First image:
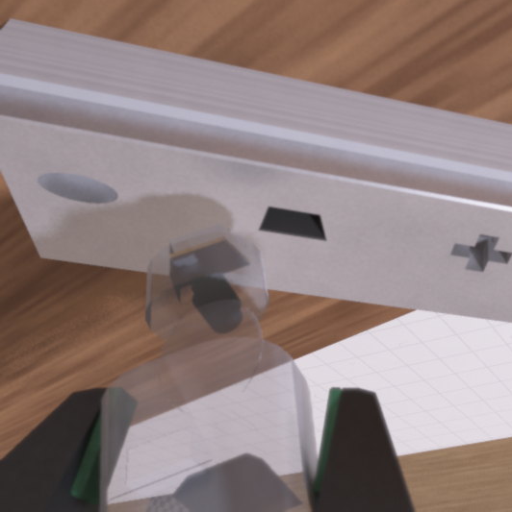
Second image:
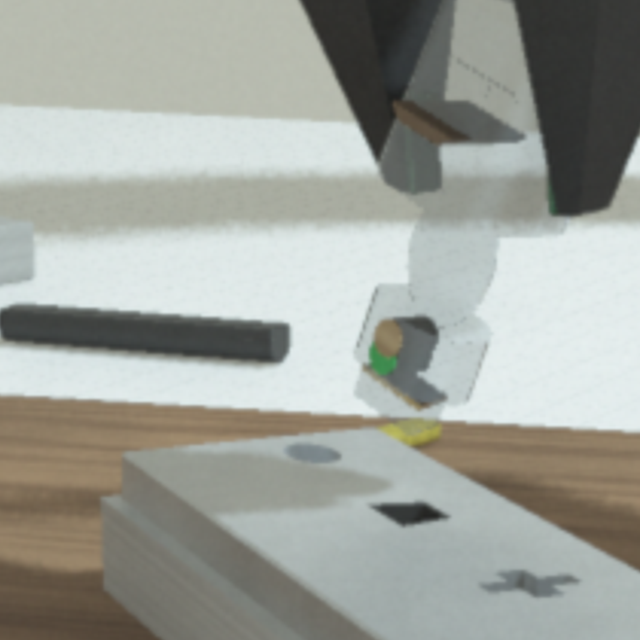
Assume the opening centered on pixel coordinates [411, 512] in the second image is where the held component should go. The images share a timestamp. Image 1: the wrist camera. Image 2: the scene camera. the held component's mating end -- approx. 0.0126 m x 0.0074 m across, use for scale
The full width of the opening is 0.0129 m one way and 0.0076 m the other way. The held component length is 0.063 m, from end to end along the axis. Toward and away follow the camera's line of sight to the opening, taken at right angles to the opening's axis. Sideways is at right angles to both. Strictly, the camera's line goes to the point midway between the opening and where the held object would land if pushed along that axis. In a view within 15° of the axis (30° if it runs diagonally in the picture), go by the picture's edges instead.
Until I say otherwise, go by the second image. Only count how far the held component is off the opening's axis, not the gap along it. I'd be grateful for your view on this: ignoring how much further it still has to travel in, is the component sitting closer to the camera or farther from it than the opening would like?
farther
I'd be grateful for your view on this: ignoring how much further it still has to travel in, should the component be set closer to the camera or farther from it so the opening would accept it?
closer
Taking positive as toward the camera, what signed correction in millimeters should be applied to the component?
+14.2 mm
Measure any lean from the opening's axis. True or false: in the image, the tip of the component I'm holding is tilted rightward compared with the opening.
False
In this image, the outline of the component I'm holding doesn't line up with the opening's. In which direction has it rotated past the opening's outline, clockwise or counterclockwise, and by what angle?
Counterclockwise, 22°.
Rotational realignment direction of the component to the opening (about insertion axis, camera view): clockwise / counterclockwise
clockwise
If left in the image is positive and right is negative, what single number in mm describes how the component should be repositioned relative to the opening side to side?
-1.6 mm
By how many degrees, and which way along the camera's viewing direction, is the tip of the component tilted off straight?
11° away from the camera
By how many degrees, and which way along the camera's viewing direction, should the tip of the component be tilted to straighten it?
11° toward the camera
